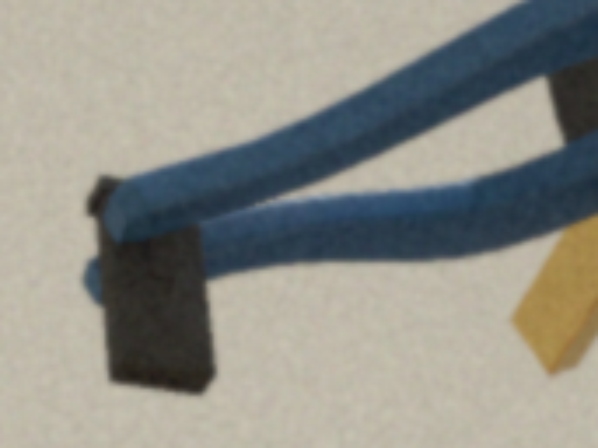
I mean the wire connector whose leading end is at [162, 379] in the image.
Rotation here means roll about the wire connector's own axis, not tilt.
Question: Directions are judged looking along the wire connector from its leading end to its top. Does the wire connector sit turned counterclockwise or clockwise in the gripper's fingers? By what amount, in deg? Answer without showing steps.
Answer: clockwise, 7 degrees
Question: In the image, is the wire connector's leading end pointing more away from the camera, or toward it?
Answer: toward
